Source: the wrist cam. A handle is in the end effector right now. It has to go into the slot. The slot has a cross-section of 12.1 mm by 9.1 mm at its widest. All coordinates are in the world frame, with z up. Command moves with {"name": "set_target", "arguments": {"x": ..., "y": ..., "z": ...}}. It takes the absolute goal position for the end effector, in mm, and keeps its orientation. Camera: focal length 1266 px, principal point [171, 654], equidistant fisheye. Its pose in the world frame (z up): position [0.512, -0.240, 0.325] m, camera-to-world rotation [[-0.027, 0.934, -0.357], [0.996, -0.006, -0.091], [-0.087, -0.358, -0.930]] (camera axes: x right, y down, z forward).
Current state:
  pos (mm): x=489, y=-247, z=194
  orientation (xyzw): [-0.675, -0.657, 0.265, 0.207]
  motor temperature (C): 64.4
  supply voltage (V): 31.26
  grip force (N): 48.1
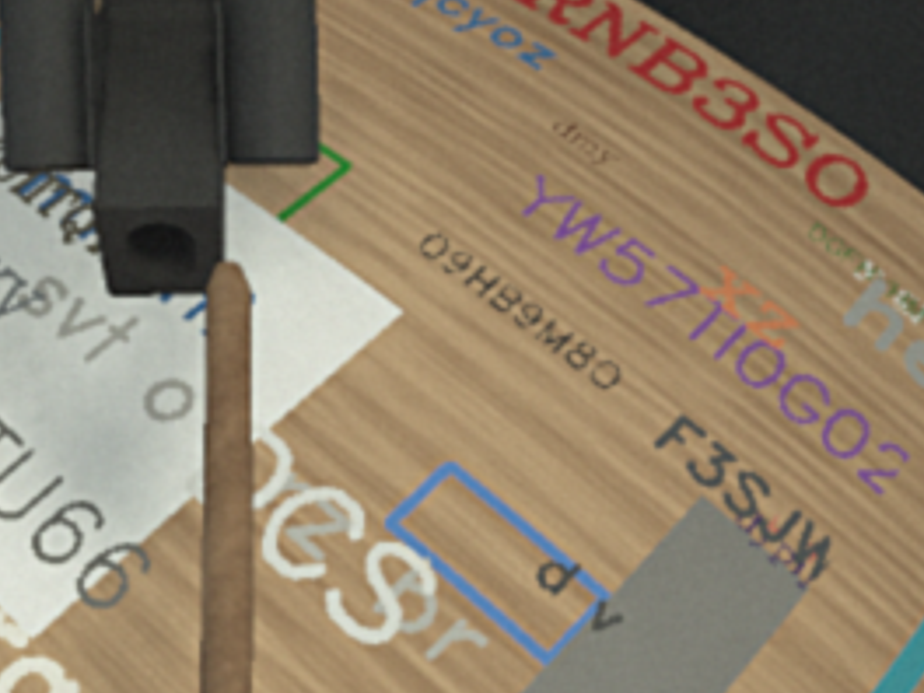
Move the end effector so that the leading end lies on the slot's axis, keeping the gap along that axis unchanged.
{"name": "set_target", "arguments": {"x": 489, "y": -256, "z": 194}}
